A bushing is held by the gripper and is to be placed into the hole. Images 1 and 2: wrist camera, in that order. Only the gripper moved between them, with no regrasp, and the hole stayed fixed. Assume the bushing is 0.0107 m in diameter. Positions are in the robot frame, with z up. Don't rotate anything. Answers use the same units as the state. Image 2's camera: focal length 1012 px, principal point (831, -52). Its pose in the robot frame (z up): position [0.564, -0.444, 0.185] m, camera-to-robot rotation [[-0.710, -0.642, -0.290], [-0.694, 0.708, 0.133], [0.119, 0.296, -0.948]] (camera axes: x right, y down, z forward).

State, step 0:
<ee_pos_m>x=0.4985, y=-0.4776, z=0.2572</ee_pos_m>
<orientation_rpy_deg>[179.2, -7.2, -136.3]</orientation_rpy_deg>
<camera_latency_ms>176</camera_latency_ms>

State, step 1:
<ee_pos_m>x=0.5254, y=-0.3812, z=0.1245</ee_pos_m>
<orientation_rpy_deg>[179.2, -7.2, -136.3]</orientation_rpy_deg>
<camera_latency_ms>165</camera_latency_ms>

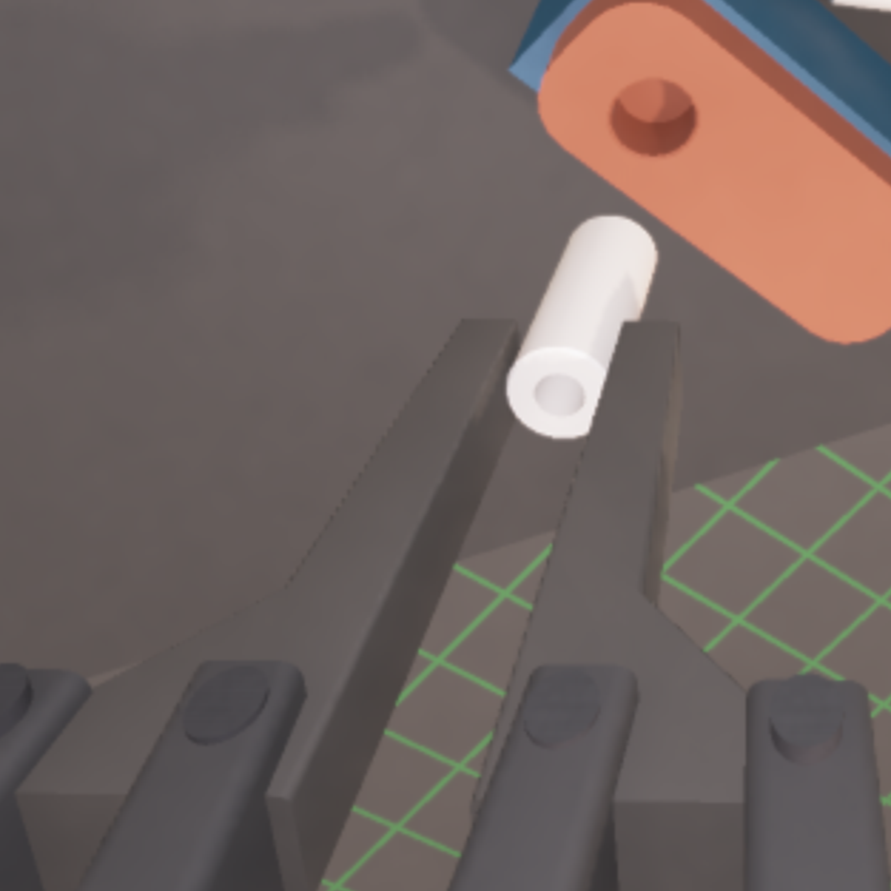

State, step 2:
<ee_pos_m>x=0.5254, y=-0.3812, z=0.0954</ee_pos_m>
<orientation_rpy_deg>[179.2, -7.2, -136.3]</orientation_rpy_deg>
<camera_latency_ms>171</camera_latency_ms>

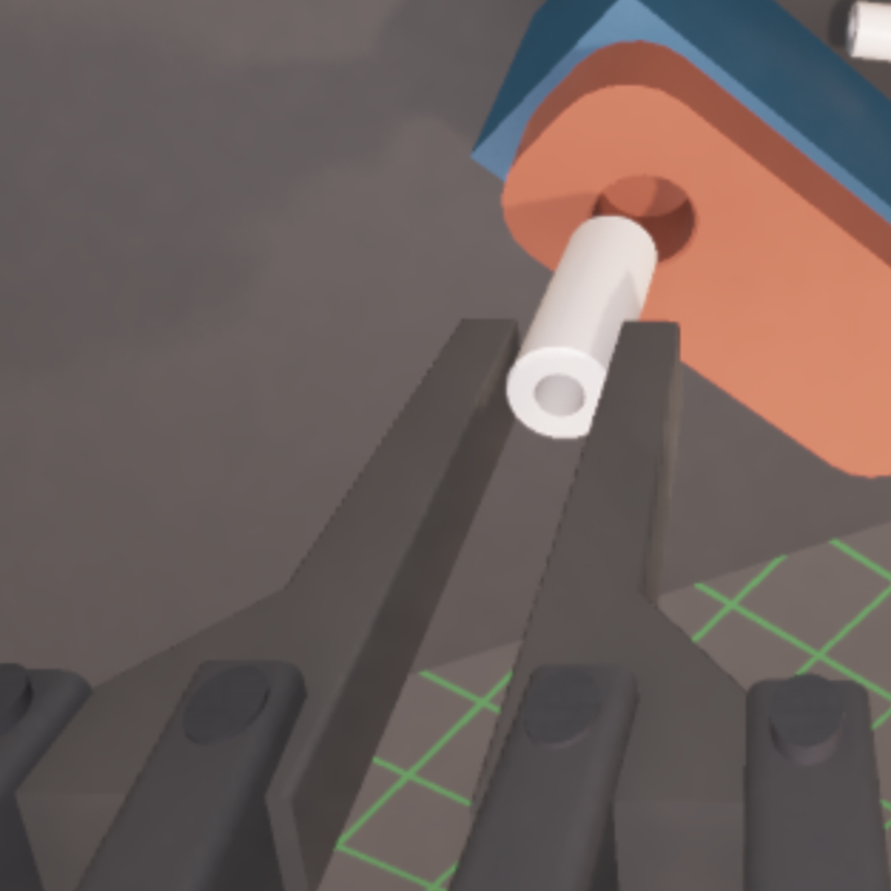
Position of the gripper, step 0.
x=0.4985, y=-0.4776, z=0.2572
